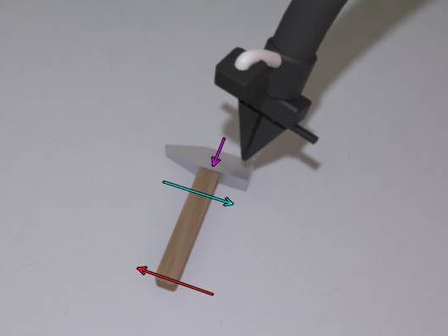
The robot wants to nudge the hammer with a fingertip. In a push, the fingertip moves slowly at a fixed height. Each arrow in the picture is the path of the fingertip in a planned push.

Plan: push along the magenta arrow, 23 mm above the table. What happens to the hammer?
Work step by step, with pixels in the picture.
The push goes from [224, 138] to [213, 165].
In the picture, it goes mostly down.
The center of mass is at [213, 171].
The push's line passes through the center of mass.
Pushing down, through the center of mass, slides it with almost no turn.
Answer: It slides along with almost no turn.
